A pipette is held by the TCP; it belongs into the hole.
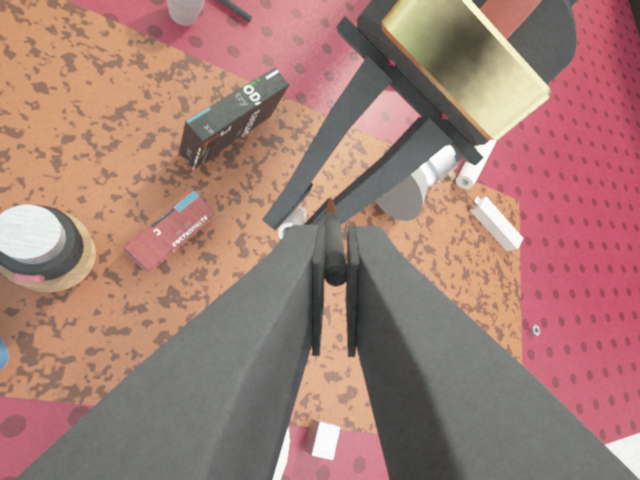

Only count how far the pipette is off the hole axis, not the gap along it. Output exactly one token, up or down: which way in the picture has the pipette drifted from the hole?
up
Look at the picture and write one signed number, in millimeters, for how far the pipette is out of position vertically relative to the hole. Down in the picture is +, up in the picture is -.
-21 mm
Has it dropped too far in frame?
No
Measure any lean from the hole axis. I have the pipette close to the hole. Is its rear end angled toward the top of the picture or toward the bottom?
Bottom
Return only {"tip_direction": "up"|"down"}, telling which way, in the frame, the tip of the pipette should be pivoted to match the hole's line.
{"tip_direction": "down"}
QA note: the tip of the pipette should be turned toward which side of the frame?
Right
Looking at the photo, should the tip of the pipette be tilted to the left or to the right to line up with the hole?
To the right.
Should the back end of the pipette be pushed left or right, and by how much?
Left, 2.2°
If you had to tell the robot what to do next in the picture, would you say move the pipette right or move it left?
I'd say move it left.
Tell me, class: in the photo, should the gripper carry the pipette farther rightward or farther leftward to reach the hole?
It should carry it farther leftward.
